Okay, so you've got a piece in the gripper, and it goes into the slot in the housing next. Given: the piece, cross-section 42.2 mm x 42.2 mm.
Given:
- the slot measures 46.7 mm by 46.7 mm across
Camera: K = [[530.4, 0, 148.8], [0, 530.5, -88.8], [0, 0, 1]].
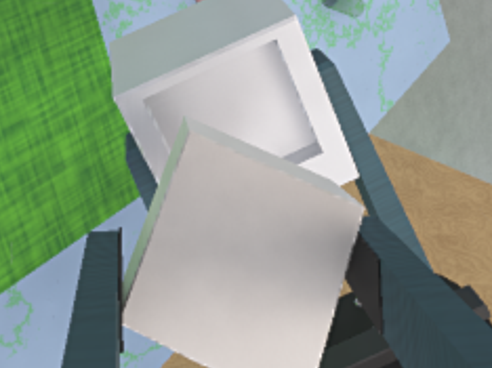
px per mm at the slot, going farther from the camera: 2.6
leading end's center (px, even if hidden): [229, 226]
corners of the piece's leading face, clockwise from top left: [185, 117], [328, 180], [277, 345], [127, 272]
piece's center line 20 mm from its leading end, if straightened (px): [251, 295]
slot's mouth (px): [235, 127]
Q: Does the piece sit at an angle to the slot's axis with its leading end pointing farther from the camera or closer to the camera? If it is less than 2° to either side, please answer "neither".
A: farther
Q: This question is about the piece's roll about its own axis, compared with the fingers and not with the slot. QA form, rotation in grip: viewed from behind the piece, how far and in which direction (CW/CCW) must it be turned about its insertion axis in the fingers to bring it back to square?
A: 25° CCW
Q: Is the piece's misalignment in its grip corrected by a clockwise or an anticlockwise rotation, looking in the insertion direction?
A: Anticlockwise
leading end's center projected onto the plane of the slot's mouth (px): [203, 142]
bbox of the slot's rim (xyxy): [141, 38, 323, 210]
